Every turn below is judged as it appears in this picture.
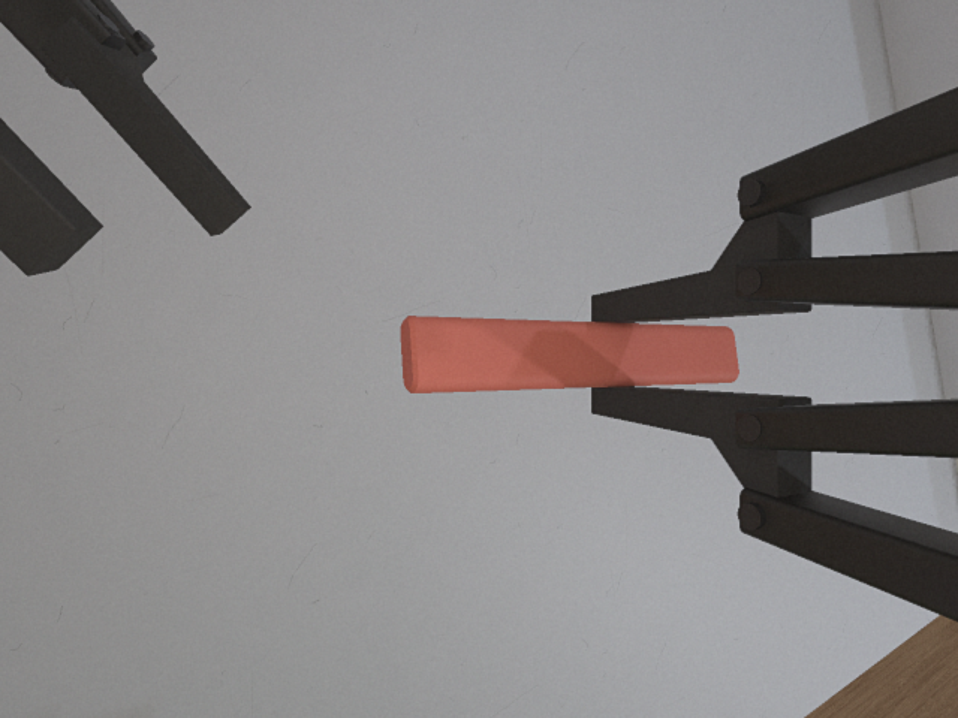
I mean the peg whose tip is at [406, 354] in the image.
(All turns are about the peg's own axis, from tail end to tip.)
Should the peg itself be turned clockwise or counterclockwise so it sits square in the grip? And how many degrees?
Clockwise, 8.9°
